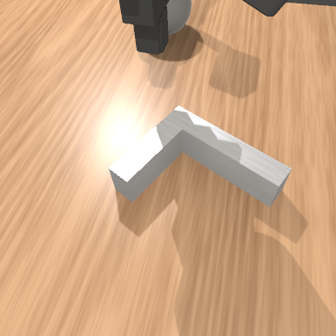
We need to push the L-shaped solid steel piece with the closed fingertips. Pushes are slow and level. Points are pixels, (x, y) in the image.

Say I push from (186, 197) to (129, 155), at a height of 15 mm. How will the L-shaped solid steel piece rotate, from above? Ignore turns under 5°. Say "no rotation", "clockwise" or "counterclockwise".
clockwise

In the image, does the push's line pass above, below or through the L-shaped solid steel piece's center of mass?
Below it

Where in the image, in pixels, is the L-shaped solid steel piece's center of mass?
(194, 155)

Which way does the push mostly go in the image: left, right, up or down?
left
